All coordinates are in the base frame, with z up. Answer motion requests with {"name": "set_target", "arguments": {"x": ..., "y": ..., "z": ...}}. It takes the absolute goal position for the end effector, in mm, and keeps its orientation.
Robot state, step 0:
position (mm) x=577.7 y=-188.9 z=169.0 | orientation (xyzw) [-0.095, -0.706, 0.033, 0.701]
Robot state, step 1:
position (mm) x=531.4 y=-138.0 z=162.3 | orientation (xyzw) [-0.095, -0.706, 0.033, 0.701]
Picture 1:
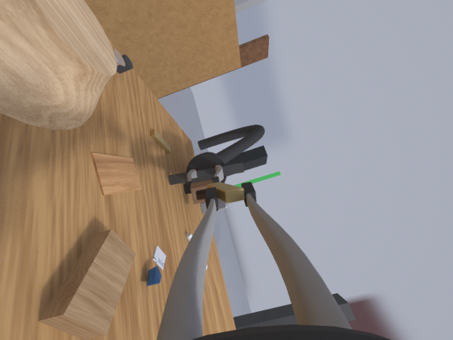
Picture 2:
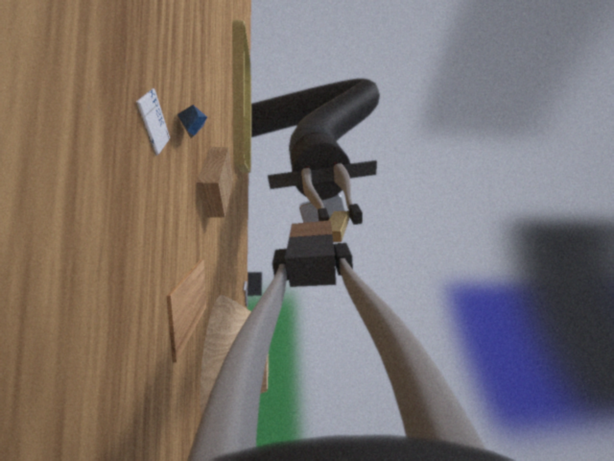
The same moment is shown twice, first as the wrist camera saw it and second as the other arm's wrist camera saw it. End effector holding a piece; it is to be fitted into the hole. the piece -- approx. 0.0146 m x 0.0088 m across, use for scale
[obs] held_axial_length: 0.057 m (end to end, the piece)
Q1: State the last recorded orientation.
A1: [-0.095, -0.706, 0.033, 0.701]

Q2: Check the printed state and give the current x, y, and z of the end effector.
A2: x=531.4 y=-138.0 z=162.3
